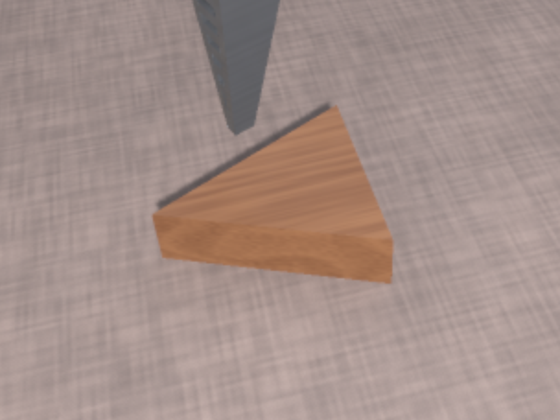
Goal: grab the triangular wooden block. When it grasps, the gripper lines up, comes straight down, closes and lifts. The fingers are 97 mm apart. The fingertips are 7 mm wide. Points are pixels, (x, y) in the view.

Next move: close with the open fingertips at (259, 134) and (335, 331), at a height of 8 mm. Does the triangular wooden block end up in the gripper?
Yes.
